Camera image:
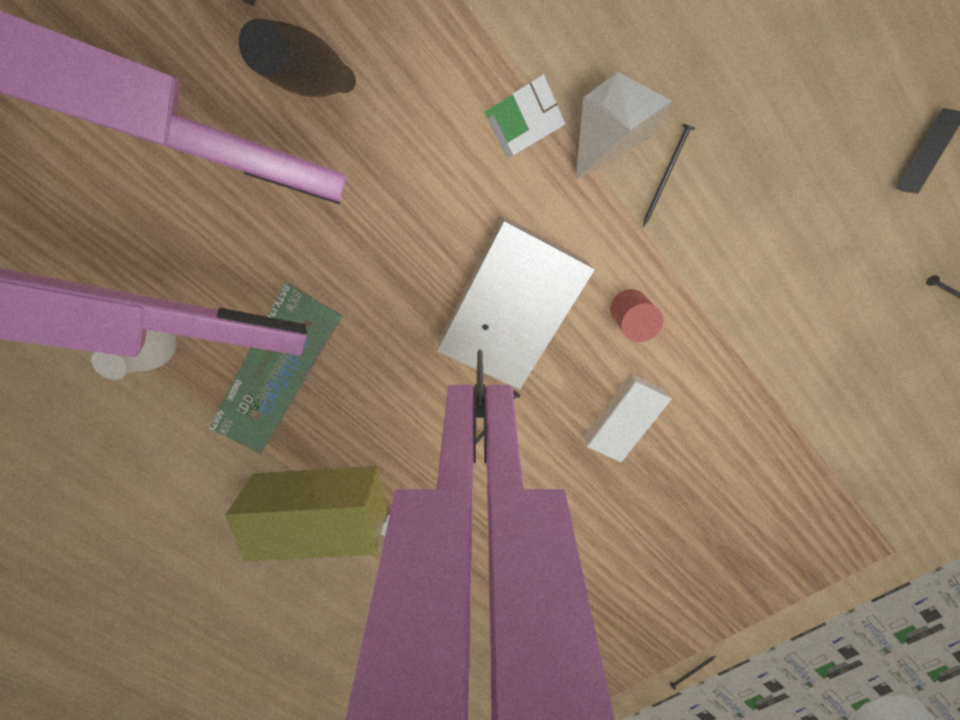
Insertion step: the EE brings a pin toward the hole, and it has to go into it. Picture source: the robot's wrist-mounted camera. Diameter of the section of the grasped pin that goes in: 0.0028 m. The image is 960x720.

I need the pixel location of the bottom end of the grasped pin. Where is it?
x=479, y=348

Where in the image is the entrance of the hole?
x=485, y=327

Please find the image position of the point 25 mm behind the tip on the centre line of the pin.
x=479, y=376

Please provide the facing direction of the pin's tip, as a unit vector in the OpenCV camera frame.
[0.00, -0.48, 0.88]

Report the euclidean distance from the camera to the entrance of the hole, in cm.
26.1 cm

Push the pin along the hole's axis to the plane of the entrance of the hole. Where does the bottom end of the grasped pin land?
x=480, y=318

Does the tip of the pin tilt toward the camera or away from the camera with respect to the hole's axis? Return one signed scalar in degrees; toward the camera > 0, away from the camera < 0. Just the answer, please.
3

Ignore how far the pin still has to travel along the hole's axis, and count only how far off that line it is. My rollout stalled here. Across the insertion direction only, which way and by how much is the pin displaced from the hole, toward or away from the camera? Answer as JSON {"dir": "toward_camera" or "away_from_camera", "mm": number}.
{"dir": "toward_camera", "mm": 4.9}
